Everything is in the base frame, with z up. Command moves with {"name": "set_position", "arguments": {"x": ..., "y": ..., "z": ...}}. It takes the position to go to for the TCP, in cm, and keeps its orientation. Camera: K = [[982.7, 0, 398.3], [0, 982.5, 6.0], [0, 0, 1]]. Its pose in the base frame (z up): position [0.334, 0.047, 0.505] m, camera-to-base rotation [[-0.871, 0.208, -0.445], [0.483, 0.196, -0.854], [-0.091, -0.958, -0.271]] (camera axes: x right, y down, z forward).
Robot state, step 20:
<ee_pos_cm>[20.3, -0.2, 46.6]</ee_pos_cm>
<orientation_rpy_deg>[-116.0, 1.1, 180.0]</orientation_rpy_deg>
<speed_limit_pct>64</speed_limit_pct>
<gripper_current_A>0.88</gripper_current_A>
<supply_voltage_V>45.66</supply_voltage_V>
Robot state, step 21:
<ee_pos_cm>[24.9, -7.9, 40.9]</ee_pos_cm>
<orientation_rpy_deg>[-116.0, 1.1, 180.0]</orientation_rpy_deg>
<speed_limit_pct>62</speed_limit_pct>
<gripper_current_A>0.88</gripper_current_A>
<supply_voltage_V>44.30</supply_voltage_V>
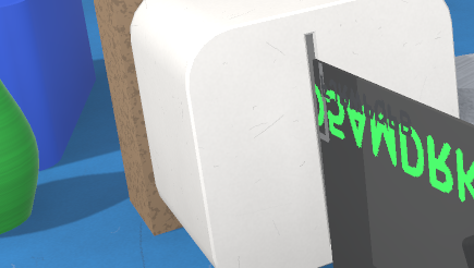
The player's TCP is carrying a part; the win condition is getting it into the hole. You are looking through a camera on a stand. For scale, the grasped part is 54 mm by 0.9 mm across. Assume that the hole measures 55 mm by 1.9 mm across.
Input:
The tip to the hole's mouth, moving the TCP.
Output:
{"name": "set_position", "arguments": {"x": 24.2, "y": -9.6, "z": 40.9}}
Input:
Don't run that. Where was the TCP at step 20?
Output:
[20.3, -0.2, 46.6]
